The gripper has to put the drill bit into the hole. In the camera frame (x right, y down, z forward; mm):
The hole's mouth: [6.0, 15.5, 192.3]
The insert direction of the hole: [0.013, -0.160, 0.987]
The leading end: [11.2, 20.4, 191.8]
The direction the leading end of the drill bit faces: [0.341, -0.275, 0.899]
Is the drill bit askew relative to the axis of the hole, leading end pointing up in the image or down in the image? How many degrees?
up, 7°
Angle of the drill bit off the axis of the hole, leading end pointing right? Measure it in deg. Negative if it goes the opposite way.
19
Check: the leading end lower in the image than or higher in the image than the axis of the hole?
lower
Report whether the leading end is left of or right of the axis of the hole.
right
